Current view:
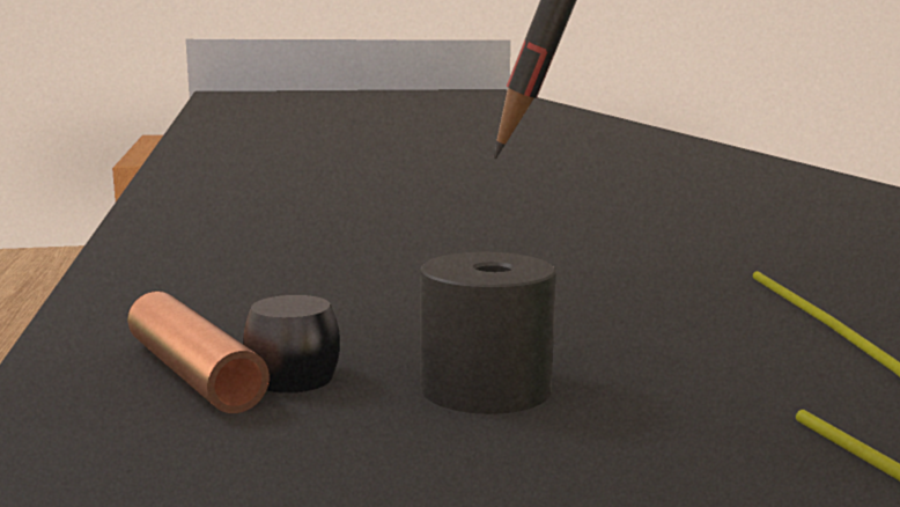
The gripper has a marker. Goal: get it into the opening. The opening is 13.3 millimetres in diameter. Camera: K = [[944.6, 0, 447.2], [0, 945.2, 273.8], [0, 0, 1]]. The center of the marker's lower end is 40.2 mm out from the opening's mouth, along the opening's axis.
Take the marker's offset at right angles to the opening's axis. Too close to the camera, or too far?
Too close.

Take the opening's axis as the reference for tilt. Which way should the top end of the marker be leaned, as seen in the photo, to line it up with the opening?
Left

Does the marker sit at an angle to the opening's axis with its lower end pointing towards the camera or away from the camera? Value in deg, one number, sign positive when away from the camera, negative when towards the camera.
4

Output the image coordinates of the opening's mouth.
(493, 266)

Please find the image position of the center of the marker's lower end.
(494, 158)

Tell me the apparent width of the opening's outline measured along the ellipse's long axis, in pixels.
36

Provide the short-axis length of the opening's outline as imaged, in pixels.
9

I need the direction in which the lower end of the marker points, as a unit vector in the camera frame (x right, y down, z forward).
[-0.35, 0.88, 0.31]

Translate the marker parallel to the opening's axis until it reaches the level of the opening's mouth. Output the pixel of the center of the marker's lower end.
(492, 269)
